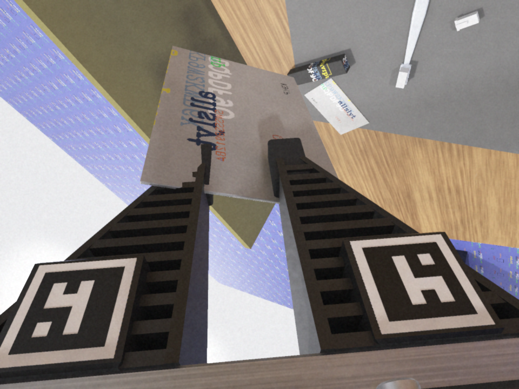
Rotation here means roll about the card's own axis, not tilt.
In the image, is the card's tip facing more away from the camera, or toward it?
away
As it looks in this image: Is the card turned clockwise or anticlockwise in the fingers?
clockwise
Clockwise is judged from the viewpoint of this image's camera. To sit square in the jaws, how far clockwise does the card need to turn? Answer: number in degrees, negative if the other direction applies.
-18.6
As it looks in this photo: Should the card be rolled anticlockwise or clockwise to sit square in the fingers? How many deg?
anticlockwise, 18.6 degrees
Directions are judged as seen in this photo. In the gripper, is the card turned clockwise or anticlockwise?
clockwise
